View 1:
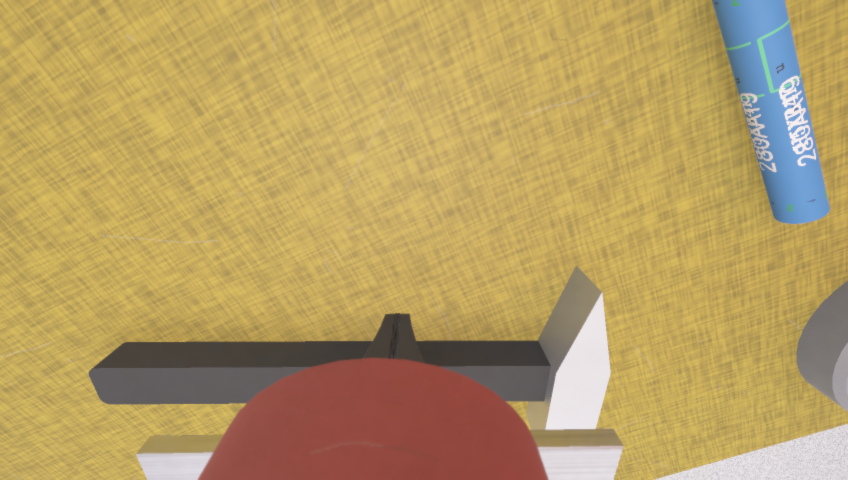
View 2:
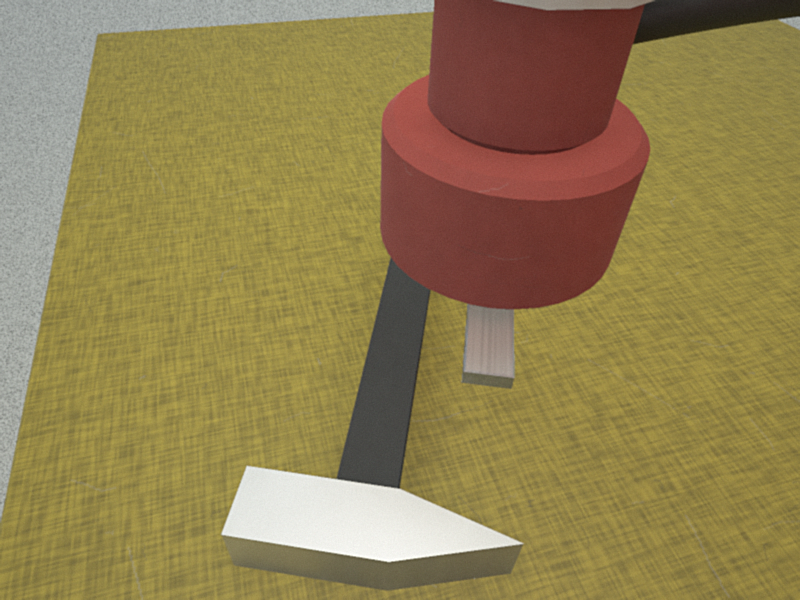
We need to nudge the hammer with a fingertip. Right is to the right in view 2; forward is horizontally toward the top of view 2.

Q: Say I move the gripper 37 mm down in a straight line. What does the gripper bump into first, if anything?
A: The table
